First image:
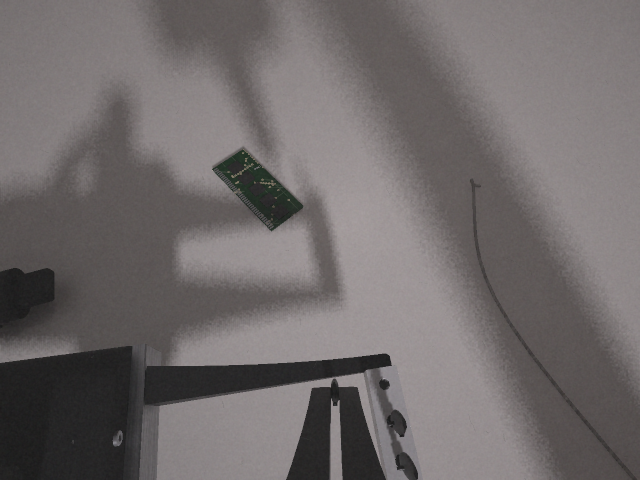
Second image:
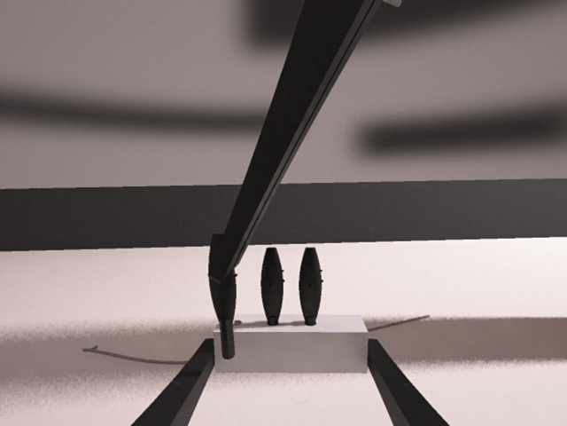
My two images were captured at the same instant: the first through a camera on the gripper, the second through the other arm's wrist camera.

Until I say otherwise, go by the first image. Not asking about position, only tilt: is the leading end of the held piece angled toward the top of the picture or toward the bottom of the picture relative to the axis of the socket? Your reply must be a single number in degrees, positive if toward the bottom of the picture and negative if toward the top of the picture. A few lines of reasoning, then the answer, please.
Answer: Leading end at [335, 396]
30 mm back along its center line: [334, 390]
If it were straight, that would be at [335, 394]
The difference has a component of 3.8 px toward the top of the picture
At about 3.14 px/mm, that's 3.8 / 3.14 = 1.2 mm
Its rear end leans asin(1.2 / 30) = 2° that way, so its leading end points toward the bottom of the picture
Answer: 2
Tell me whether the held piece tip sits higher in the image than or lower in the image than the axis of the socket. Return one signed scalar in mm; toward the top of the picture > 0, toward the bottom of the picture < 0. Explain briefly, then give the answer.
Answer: Leading end at [335, 396], socket at [384, 384]
Gap along the axis ≈ 0.2 mm
Pushed straight in, it lands at [335, 396]
Its miss has a component of 12.4 px toward the bottom of the picture
Scale that way ≈ 2.56 px/mm
Offset = 12.4 / 2.56 = 4.8 mm
Answer: -4.8
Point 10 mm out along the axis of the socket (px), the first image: [387, 382]
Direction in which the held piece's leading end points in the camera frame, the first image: [0.05, 0.46, 0.88]
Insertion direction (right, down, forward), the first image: [0.04, 0.43, 0.90]
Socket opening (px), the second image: [235, 322]
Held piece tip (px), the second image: [228, 356]
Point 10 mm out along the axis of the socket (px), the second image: [234, 297]
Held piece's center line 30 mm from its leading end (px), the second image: [220, 263]
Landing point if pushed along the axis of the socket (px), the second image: [228, 356]
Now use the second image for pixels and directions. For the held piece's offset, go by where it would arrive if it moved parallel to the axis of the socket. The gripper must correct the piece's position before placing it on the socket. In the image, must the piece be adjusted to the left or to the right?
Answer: To the right
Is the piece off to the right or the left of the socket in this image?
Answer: The left
